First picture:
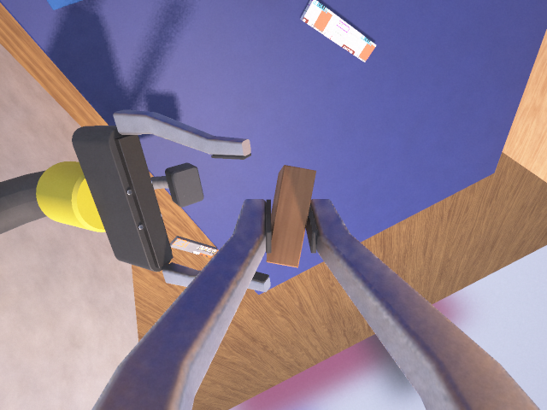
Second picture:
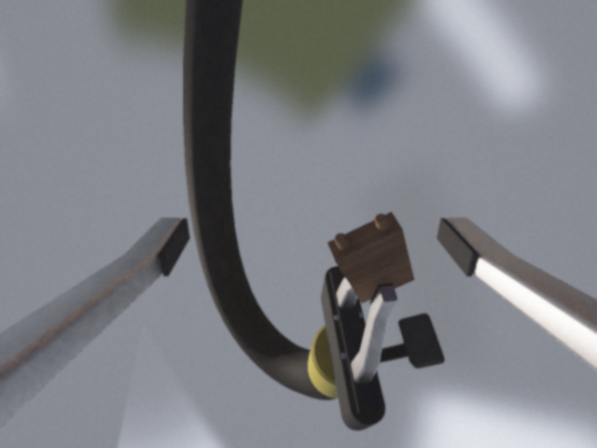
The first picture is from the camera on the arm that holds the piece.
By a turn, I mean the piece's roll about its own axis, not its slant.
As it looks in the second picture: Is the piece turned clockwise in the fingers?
No
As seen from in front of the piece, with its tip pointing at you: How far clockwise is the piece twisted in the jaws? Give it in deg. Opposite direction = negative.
-10
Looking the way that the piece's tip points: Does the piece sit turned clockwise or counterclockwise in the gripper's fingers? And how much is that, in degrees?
Clockwise, 10 degrees
